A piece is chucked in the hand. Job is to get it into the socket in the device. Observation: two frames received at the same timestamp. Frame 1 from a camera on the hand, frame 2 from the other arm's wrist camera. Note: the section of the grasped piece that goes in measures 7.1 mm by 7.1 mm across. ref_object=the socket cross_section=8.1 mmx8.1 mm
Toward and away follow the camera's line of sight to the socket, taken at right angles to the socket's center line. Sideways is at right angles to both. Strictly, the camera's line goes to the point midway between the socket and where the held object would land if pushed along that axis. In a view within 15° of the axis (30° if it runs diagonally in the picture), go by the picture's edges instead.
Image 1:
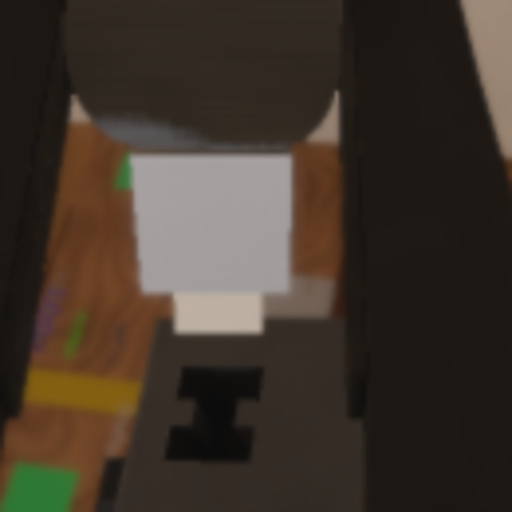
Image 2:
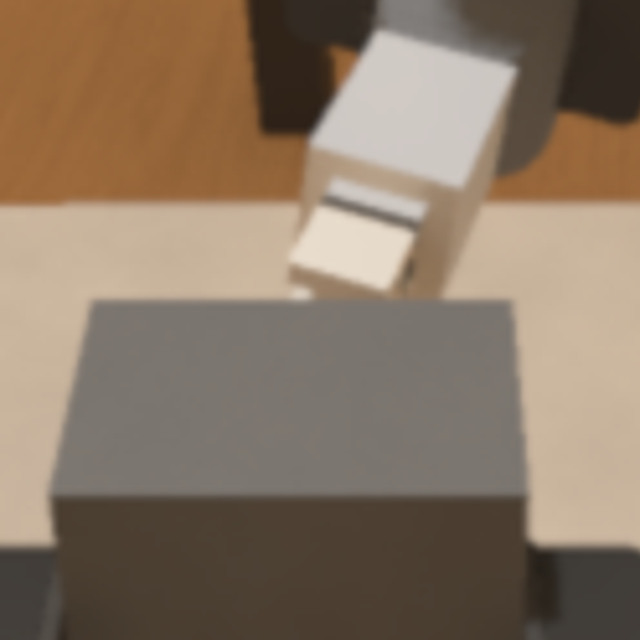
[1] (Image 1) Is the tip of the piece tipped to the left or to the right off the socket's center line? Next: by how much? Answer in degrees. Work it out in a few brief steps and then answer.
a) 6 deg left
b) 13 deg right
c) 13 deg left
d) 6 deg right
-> Tip at (220,292)
30 mm back along its center line: (215,70)
If it were straight, that would be at (105,77)
The difference has a component of 96.9 px to the right
At about 13.97 px/mm, that's 96.9 / 13.97 = 6.9 mm
Its back end leans asin(6.9 / 30) = 13° that way, so its tip points to the left
Final answer: c
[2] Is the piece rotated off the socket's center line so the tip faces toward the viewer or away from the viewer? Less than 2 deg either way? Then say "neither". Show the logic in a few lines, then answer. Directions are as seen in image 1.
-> Tip at (220,292)
30 mm back along its center line: (215,70)
If it were straight, that would be at (105,77)
The difference has a component of 45.5 px toward the viewer
At about 10.27 px/mm, that's 45.5 / 10.27 = 4.4 mm
Its back end leans asin(4.4 / 30) = 8° that way, so its tip points away from the viewer
Final answer: Away
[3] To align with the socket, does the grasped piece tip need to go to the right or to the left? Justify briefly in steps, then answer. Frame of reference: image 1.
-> Tip at (220,292), socket at (214,412)
Gap along the axis ≈ 15.1 mm
Pushed straight in, it lands at (267,380)
Its miss has a component of 63.0 px to the right
Scale that way ≈ 11.7 px/mm
Offset = 63.0 / 11.7 = 5.4 mm
Final answer: Left
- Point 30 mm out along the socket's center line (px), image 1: (105,228)
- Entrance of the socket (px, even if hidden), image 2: (247,438)
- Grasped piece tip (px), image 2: (331,314)
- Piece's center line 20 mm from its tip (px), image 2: (408,161)
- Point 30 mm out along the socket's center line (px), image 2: (275,155)
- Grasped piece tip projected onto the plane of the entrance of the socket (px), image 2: (324,472)
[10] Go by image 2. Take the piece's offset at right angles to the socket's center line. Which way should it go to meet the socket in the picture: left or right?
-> Left
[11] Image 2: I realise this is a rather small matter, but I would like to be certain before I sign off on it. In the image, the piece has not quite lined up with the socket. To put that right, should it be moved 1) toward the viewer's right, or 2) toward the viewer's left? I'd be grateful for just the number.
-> 2
